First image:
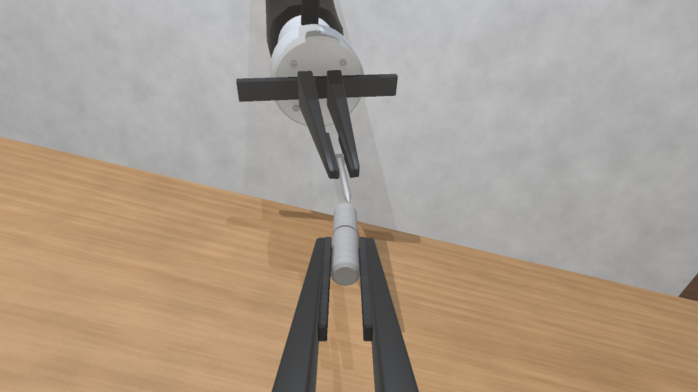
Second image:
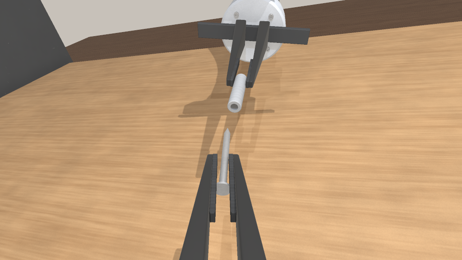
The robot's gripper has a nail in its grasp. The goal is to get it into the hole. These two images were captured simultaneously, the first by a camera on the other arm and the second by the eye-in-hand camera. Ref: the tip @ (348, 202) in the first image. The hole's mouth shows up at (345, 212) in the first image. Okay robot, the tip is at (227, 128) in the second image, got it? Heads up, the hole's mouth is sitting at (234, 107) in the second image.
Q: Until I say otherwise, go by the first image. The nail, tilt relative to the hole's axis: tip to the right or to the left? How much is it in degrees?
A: Right, 6°
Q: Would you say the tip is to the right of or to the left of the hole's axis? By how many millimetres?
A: Right, 1 mm
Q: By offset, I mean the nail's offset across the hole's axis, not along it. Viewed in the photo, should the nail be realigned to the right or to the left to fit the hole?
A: Left
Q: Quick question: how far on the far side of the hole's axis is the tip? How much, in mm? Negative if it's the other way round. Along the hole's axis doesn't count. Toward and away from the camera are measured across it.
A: +4
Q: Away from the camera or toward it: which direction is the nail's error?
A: Away from the camera.
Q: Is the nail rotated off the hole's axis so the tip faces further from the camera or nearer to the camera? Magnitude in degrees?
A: Further, 2°
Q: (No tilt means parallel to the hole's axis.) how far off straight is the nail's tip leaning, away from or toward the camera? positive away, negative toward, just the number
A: +2°
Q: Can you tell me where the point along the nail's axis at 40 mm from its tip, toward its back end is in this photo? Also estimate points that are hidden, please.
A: (340, 163)
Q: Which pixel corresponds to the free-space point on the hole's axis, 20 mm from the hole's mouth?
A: (345, 189)
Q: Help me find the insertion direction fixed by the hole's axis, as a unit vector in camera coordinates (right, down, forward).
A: [0.00, 0.45, -0.89]
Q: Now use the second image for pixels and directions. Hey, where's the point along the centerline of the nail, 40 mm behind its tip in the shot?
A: (223, 180)
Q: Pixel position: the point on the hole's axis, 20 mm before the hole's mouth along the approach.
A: (229, 126)
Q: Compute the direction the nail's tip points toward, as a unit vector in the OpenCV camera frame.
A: [0.05, -0.58, 0.81]
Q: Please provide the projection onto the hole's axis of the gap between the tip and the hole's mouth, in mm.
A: 16 mm
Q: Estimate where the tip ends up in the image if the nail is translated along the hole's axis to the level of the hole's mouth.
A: (231, 112)
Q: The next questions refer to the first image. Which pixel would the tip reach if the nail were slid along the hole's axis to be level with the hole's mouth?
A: (349, 222)
